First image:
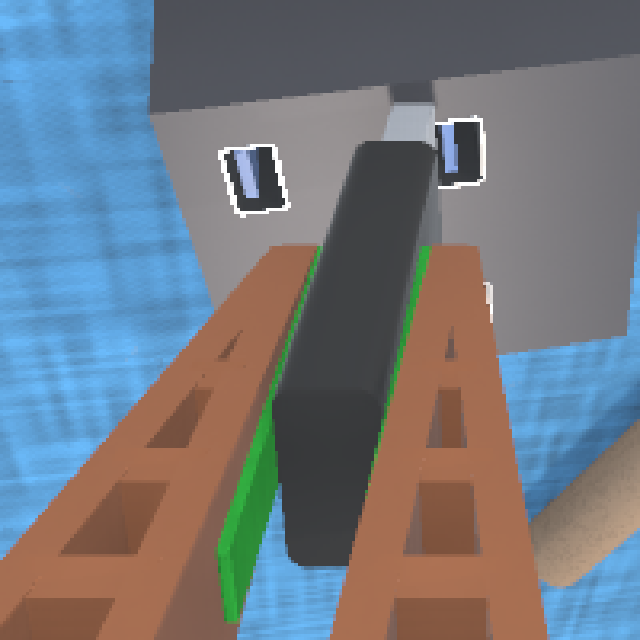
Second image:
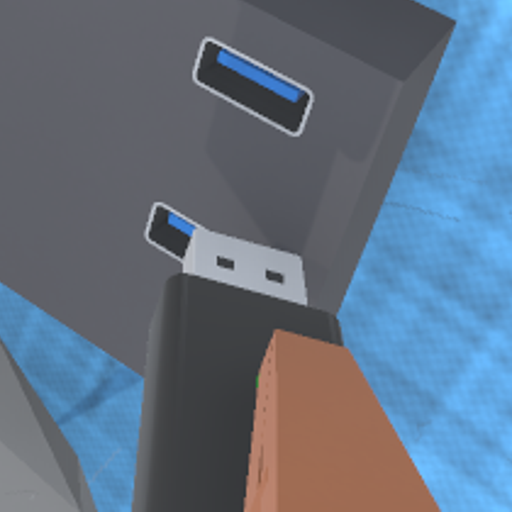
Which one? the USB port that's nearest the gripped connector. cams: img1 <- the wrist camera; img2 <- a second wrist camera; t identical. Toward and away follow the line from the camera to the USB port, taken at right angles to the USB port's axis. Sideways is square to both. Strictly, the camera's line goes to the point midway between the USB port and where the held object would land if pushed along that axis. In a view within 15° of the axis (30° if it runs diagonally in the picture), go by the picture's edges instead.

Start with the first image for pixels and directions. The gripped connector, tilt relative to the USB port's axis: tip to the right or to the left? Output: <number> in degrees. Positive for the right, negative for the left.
10
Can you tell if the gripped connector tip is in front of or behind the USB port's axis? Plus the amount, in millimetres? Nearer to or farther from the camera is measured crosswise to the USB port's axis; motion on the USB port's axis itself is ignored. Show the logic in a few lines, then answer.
The first image: tip at [416, 152], USB port at [458, 153]
The second image: tip at [242, 258], USB port at [198, 248]
Let g be the gap along the axis, d the offset away from the first image's camera, and s the offset to the right in the first image
s ≈ -4.5 mm
In the first image it looks -0.8 mm out along the axis: 0.84 g + 0.54 d + 0.01 s = -0.8
In the second image it looks 4.1 mm across the axis (right is positive): -0.94 d + 0.35 s = 4.1
Solving: g = 3.0 mm, d = -6.0 mm
Answer: 6.0 mm in front
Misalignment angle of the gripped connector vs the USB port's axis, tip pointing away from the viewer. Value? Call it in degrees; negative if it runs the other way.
27
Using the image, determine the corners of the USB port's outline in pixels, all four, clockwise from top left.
[432, 124], [479, 118], [482, 180], [437, 186]
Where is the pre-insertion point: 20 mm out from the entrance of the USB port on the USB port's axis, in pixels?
[478, 316]
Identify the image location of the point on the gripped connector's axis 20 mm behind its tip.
[388, 262]
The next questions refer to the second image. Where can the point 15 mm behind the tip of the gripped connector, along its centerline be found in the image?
[245, 345]
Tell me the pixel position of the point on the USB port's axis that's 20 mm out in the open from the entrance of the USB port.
[98, 352]
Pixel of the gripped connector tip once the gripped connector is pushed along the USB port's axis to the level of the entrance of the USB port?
[254, 244]
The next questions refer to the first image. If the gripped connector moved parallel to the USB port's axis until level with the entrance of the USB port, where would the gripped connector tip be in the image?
[413, 128]
